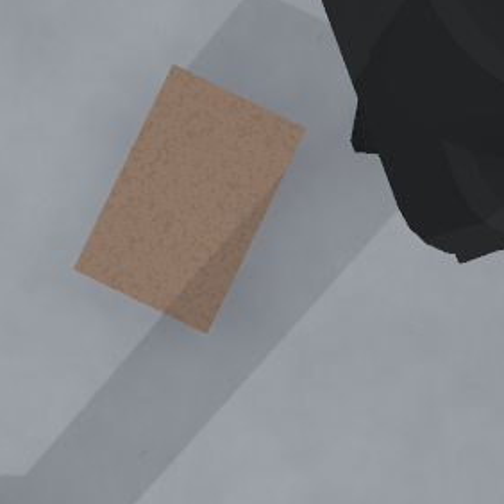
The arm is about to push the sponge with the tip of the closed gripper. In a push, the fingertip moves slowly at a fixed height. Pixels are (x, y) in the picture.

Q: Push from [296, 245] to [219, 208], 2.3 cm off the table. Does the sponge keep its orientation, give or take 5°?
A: Yes.
